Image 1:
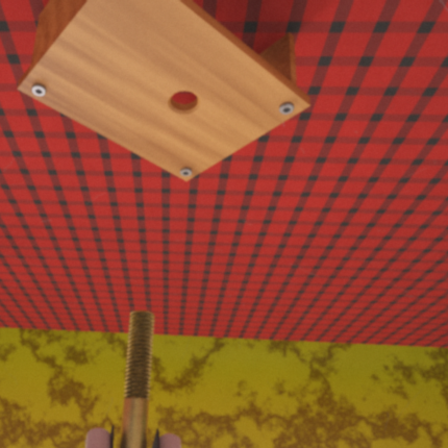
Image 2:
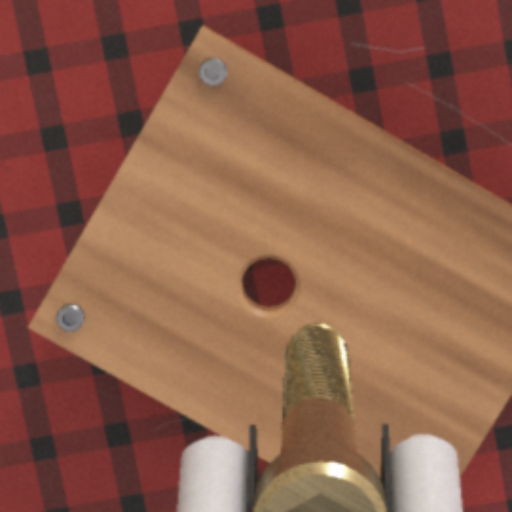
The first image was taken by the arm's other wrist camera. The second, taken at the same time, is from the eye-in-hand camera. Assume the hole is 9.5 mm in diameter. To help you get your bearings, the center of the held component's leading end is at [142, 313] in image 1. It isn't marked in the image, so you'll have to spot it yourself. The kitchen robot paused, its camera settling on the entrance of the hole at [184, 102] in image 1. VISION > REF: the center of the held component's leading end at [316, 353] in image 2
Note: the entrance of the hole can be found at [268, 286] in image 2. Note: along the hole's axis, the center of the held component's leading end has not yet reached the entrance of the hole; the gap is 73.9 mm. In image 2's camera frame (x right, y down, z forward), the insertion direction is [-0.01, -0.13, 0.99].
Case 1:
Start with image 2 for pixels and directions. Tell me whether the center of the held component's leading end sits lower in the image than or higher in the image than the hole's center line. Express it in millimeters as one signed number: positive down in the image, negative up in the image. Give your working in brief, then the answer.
Tip at [316, 353], hole at [268, 286]
Gap along the axis ≈ 73.9 mm
Pushed straight in, it lands at [316, 222]
Its miss has a component of 63.2 px up in the image
Scale that way ≈ 5.66 px/mm
Offset = 63.2 / 5.66 = 11.2 mm
So: -11.2
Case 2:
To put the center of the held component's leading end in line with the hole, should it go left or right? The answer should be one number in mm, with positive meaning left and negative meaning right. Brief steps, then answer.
Tip at [316, 353], hole at [268, 286]
Gap along the axis ≈ 73.9 mm
Pushed straight in, it lands at [316, 222]
Its miss has a component of 48.1 px right
Scale that way ≈ 5.8 px/mm
Offset = 48.1 / 5.8 = 8.3 mm
So: 8.3
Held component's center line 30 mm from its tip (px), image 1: [135, 410]
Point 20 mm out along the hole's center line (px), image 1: [182, 151]
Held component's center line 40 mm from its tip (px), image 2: [319, 479]
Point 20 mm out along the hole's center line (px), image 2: [264, 318]
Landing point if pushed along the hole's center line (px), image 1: [154, 121]
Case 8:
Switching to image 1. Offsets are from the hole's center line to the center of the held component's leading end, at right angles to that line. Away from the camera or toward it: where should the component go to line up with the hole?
Toward it
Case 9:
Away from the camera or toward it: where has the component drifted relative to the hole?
Away from it
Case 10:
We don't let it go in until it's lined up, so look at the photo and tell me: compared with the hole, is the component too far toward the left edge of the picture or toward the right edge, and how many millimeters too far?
Toward the left edge, 9.9 mm
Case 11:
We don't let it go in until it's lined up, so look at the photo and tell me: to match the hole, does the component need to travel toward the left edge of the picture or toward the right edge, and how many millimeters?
Toward the right edge, 9.9 mm
